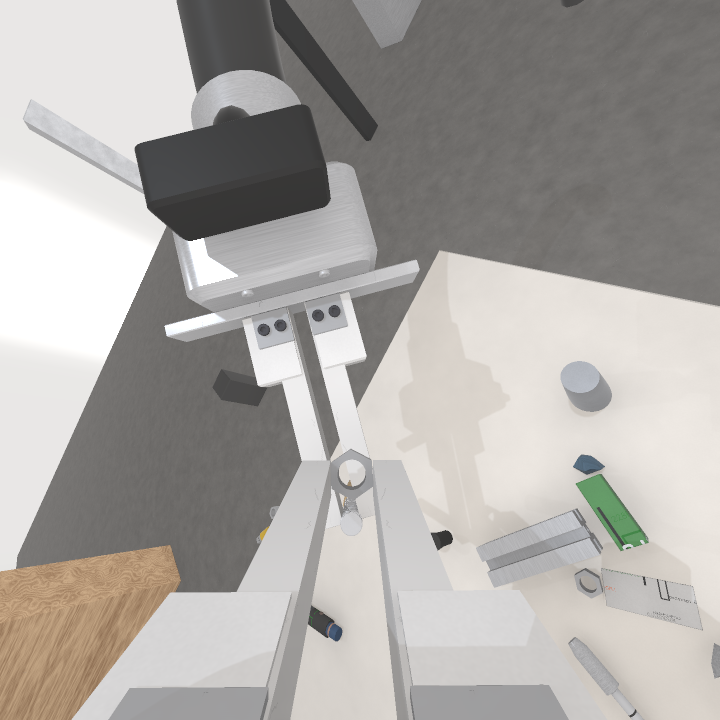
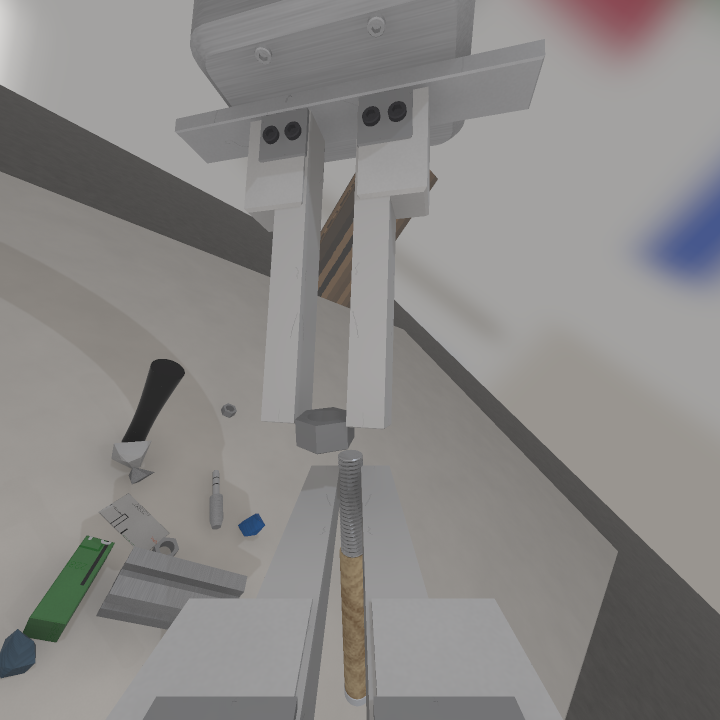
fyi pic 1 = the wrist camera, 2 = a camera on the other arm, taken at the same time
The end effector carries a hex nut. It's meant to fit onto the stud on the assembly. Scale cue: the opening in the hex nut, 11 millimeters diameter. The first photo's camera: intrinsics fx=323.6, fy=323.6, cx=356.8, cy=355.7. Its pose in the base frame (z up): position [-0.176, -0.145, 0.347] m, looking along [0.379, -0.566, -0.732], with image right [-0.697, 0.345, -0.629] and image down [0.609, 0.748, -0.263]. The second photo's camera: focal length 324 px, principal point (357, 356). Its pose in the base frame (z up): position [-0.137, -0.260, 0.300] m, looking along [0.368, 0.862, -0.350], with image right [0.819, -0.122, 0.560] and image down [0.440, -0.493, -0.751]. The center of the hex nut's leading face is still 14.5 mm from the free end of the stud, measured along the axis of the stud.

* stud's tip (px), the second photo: (350, 454)
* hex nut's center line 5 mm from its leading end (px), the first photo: (351, 473)
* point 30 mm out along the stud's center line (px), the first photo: (349, 548)
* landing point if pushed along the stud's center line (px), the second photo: (328, 485)
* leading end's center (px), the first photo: (352, 472)
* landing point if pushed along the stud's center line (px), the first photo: (352, 468)
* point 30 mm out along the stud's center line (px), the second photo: (347, 378)
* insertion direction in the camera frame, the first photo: [0.00, 0.23, 0.97]

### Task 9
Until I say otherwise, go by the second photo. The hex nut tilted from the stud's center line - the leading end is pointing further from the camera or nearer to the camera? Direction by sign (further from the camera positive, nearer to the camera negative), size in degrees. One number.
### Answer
0

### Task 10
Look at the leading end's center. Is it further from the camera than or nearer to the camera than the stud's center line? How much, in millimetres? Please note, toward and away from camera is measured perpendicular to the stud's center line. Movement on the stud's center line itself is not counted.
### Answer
nearer, 21.6 mm
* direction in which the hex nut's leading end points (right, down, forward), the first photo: [0.00, 0.23, 0.97]
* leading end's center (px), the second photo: (326, 442)
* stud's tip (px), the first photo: (351, 524)

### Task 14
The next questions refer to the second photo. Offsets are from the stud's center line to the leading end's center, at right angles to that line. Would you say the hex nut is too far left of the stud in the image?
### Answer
Yes

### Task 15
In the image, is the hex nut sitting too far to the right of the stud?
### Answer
No
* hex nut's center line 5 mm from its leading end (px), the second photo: (325, 426)

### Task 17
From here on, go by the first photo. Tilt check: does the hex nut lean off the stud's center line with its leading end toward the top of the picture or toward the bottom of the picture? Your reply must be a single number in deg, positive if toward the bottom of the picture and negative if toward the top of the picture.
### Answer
0

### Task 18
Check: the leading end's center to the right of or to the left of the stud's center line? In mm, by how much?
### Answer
right, 0.6 mm
